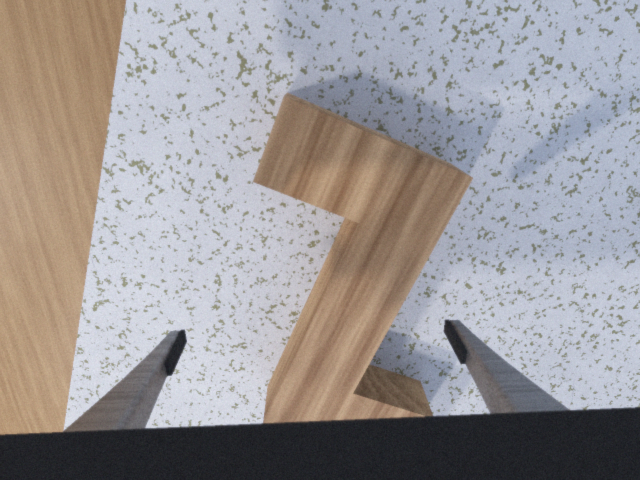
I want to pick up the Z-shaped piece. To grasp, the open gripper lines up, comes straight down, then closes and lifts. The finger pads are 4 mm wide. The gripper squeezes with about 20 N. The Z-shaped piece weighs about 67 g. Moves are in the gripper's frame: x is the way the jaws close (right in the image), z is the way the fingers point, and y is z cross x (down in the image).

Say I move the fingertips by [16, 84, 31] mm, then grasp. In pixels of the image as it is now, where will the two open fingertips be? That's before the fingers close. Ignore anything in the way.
[269, 453] and [441, 445]

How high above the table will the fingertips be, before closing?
12 mm

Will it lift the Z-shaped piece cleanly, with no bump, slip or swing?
No.

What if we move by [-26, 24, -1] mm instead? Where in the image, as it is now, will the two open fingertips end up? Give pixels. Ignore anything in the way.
[114, 405] and [357, 394]

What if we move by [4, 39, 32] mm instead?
[231, 369] and [420, 362]

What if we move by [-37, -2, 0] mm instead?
[57, 334] and [319, 324]

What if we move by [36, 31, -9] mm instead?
[313, 434] and [562, 423]

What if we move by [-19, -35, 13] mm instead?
[115, 208] and [377, 200]

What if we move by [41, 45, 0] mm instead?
[329, 442] and [553, 433]

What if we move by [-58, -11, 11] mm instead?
[0, 291] and [249, 282]

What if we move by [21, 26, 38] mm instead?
[274, 330] and [461, 323]
